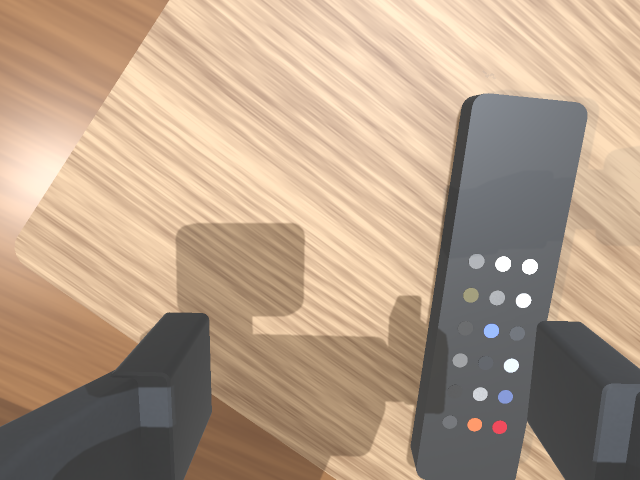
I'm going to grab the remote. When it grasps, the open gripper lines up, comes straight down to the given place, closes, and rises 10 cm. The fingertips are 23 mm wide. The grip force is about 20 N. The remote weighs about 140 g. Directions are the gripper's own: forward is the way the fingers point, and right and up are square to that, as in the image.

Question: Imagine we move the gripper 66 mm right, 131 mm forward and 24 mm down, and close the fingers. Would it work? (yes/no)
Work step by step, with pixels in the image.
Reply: Open fingertips: (410, 296) and (567, 299)
Their height above the table: 8 mm
Way in: clear.
The fingers overlap it by 12 mm from their tips.
Width at the pads: 50 mm
Once gripped, the pads press on it about 5° from head-on.
Weight: about 140 g
Center of mass: (489, 299), 0 mm horizontally from the middle of where it's gripped
The pads can hold that.
Answer: yes

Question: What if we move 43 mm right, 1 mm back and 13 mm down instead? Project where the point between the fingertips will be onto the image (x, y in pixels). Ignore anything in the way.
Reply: (552, 428)
